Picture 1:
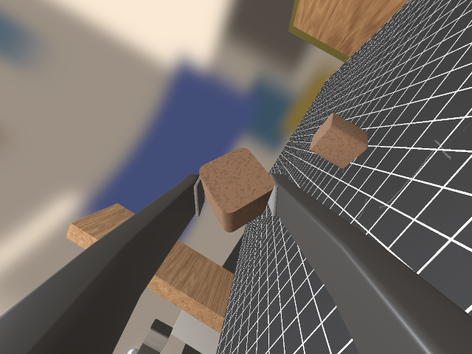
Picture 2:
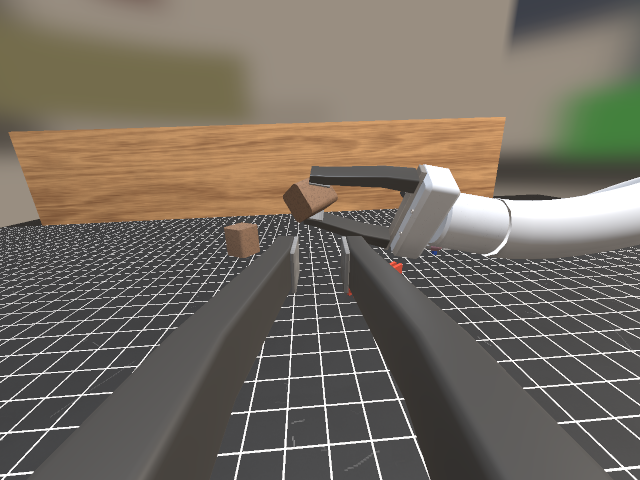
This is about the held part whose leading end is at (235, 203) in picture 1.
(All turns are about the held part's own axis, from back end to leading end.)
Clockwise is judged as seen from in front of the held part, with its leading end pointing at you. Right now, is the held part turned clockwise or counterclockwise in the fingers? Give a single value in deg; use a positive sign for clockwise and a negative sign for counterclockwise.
32
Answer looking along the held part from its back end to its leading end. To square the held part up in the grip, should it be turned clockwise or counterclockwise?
clockwise
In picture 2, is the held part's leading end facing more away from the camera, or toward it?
toward
